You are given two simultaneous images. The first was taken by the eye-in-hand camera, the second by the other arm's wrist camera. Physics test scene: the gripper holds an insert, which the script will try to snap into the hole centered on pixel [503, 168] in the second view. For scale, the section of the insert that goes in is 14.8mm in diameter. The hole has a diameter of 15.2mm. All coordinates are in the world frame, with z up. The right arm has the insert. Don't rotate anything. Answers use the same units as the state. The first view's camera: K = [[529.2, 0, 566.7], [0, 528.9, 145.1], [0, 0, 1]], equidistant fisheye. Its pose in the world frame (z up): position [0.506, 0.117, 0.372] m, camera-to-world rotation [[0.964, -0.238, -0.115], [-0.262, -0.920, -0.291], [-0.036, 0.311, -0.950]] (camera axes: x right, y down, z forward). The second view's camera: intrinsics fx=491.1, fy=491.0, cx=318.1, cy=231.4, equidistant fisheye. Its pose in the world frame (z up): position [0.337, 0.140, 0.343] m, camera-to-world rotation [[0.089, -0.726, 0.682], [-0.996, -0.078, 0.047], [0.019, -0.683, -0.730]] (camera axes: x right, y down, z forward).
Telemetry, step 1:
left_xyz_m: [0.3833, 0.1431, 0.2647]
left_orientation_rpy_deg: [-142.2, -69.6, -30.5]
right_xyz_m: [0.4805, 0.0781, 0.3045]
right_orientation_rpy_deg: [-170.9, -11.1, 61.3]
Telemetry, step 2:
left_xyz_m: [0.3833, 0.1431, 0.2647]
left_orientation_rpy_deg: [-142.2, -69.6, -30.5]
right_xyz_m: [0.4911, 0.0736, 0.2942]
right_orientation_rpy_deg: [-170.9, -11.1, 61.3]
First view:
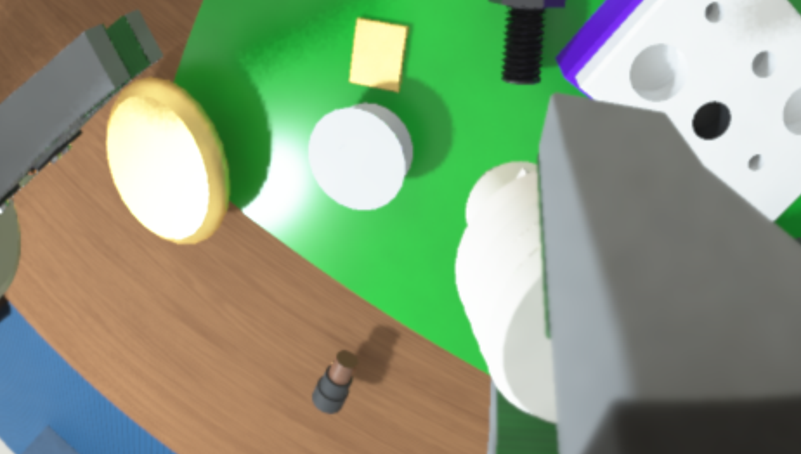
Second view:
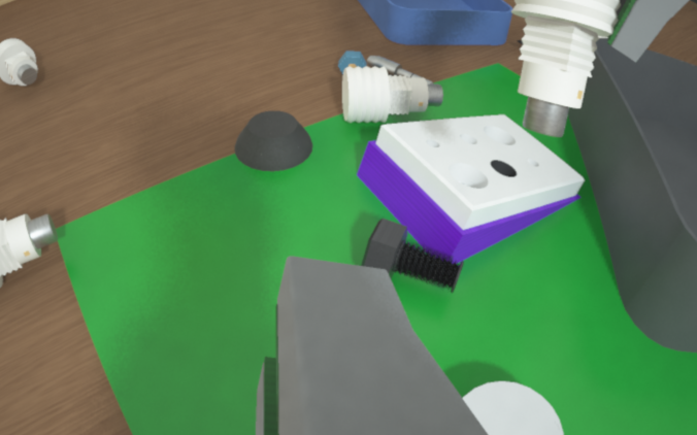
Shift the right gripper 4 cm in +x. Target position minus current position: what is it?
[0.0400, 0.0000, 0.0000]
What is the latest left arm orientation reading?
[-142.2, -69.6, -30.5]
